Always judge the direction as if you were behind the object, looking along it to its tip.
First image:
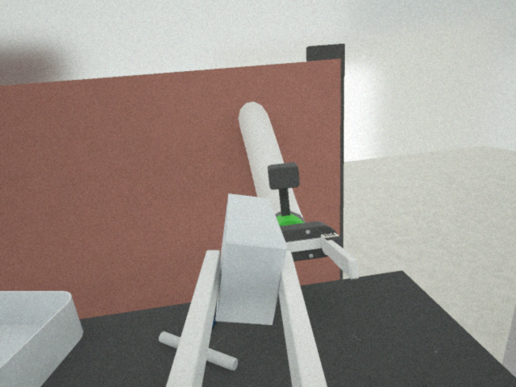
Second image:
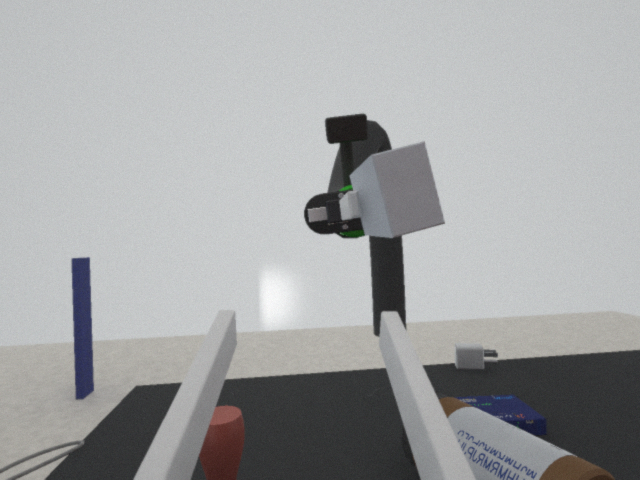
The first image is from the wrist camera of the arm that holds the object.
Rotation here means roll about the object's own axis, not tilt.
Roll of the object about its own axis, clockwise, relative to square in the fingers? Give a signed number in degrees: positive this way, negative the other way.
7.3

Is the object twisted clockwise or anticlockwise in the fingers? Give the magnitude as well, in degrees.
7.3° clockwise

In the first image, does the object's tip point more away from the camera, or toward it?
Away
